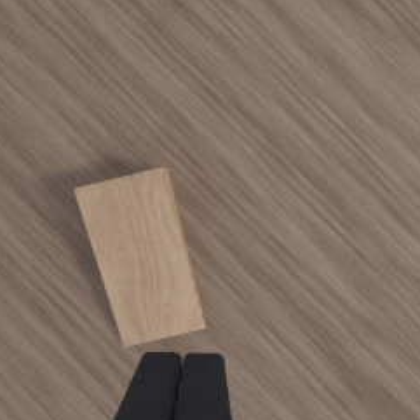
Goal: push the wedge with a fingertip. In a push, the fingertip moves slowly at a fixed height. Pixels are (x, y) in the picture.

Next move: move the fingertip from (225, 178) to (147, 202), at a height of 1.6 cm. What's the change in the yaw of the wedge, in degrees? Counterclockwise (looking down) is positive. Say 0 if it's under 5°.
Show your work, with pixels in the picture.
In the picture, it goes mostly left.
The center of mass is at (138, 238).
The push's line passes above the center of mass.
Pushing left, above the center of mass, turns it counterclockwise.
Answer: 19
